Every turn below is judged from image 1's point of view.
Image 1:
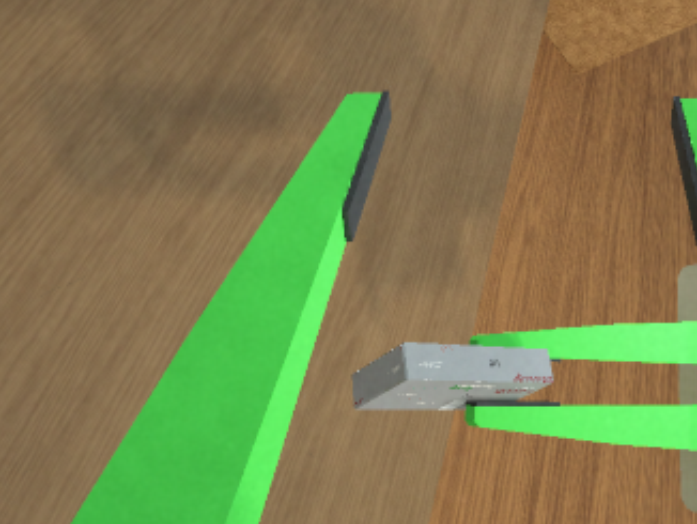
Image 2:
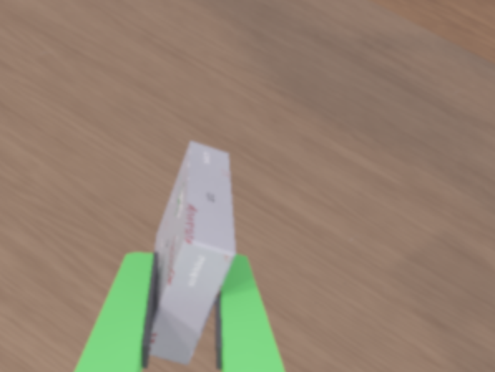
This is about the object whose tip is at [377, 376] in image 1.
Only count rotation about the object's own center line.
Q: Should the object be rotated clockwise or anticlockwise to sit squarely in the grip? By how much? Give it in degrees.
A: Clockwise, 18°

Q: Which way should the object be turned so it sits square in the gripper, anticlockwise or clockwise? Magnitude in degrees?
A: Clockwise, 18°
